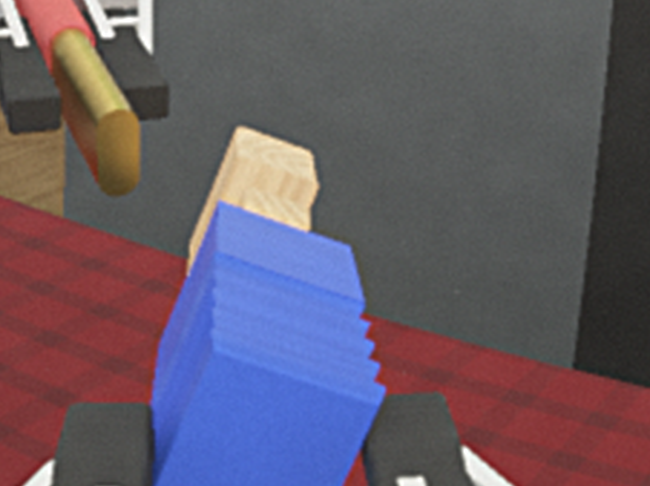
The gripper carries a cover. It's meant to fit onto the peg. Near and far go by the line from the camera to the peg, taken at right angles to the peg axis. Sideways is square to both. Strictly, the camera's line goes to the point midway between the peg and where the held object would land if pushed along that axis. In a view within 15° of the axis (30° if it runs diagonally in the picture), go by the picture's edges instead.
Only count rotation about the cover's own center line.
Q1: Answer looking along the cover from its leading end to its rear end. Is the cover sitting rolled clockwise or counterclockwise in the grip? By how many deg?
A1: 23° counterclockwise

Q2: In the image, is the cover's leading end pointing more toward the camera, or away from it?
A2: away

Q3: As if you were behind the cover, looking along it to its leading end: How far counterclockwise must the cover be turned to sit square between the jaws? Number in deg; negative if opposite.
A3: 23

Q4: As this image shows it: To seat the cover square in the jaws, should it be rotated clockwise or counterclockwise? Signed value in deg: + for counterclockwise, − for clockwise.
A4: 23
